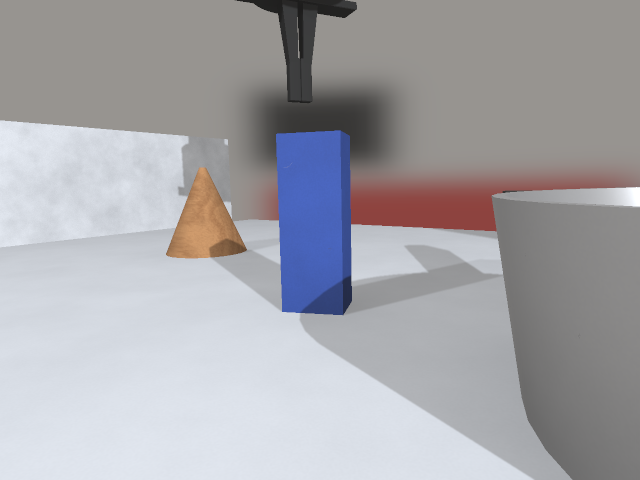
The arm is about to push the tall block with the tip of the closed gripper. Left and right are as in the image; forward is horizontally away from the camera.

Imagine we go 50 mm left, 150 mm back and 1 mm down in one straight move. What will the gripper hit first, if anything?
Nothing
